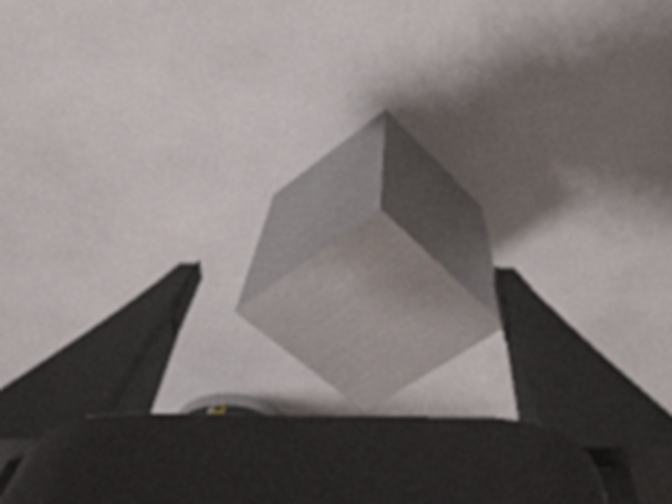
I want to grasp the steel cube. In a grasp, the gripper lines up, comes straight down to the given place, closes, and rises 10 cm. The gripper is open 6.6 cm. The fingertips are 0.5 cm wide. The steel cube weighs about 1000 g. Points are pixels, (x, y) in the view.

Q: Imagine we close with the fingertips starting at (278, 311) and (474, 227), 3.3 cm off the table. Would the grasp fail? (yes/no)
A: no
